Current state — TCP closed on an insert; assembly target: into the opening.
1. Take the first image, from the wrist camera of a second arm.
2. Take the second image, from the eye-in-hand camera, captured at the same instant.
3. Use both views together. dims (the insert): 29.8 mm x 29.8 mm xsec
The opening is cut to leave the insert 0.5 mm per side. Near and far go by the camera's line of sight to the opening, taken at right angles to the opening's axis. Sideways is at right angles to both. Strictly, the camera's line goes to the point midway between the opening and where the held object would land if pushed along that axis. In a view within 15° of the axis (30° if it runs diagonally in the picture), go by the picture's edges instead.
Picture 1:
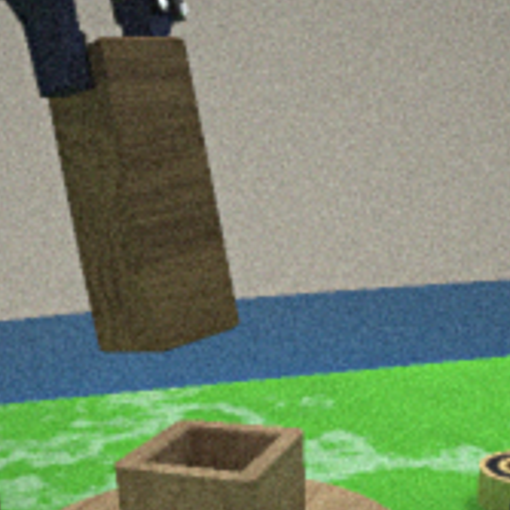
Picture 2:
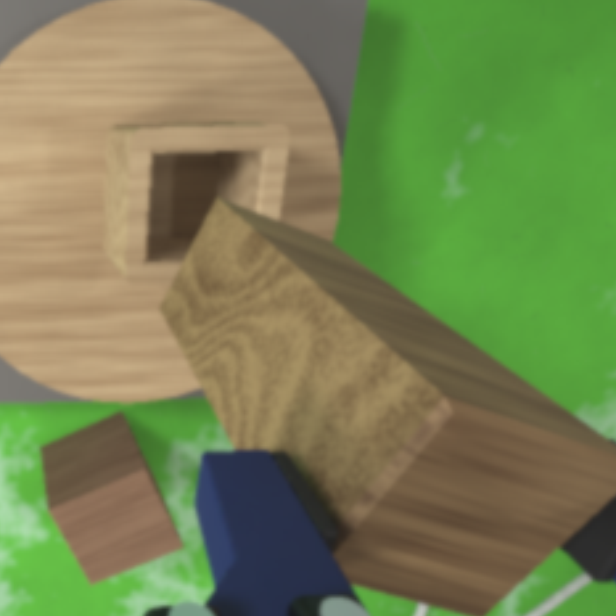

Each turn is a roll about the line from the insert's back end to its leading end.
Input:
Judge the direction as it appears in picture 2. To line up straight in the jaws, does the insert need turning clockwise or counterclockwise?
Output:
Counterclockwise
